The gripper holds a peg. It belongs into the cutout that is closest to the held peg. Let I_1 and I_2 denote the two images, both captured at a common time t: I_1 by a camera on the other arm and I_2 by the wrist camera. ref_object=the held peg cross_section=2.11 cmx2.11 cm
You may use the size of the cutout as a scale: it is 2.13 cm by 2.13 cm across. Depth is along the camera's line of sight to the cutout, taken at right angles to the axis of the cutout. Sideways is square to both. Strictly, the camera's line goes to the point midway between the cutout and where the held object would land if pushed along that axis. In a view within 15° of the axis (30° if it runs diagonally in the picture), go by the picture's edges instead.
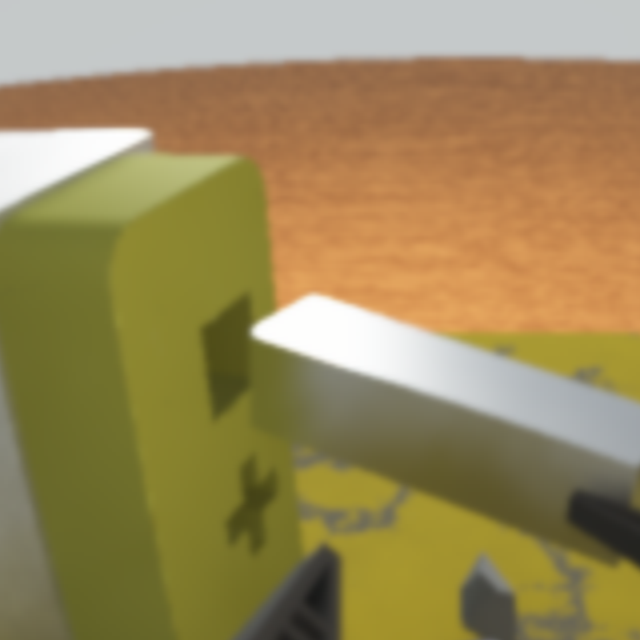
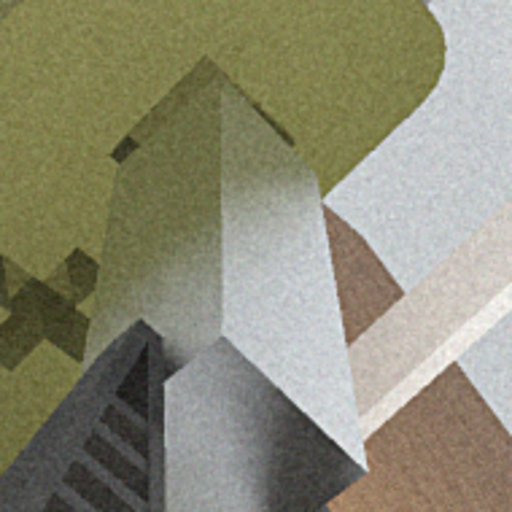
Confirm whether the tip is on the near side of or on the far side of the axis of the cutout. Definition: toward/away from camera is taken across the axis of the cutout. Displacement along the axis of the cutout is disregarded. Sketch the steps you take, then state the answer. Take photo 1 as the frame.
Photo 1: tip at [281, 361], cutout at [233, 355]
Photo 2: tip at [216, 170], cutout at [204, 150]
Let g be the gap along the axis, d the offset away from photo 1's camera, and s the offset downward in photo 1
s ≈ -0.1 mm
In photo 1 it looks 9.8 mm out along the axis: 0.88 g + 0.48 d = 9.8
In photo 2 it looks 3.5 mm out along the axis: 0.44 g + 0.89 d - 0.11 s = 3.5
Solving: g = 12.3 mm, d = -2.2 mm
Answer: near side

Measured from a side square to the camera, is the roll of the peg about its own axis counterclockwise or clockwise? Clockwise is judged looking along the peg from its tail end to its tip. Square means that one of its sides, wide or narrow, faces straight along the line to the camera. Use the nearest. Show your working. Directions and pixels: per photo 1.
Across its tip, its midline runs from [280, 406] to [282, 314]
Square to the camera, that would run from [264, 410] to [298, 312]
So it's rolled about 32° counterclockwise
Answer: counterclockwise

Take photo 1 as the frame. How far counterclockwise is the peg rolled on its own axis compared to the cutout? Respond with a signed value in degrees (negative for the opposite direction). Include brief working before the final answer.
Across its tip, its midline runs from [280, 406] to [282, 314]
Matched to the cutout, that would run from [281, 405] to [281, 314]
So it's rolled about 1° clockwise
Answer: -1

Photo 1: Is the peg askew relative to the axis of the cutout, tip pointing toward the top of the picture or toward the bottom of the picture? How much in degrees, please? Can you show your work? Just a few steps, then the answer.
Tip at [281, 361]
50 mm back along its center line: [501, 438]
If it were straight, that would be at [519, 392]
The difference has a component of 46.8 px toward the bottom of the picture
At about 5.36 px/mm, that's 46.8 / 5.36 = 8.7 mm
Its tail end leans asin(8.7 / 50) = 10° that way, so its tip points toward the top of the picture
Answer: 10 degrees up

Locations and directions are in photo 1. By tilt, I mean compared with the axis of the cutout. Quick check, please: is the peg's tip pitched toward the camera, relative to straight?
No

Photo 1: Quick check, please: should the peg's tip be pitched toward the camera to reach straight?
Yes
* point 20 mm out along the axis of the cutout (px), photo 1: [319, 366]
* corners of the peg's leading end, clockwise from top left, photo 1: [249, 332], [312, 297], [310, 387], [249, 427]
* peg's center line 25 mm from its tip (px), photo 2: [216, 239]
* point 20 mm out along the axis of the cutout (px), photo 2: [230, 204]
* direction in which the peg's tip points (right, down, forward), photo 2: [0.00, -0.47, 0.88]
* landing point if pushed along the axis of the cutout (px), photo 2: [201, 138]
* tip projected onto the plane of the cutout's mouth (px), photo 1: [228, 354]
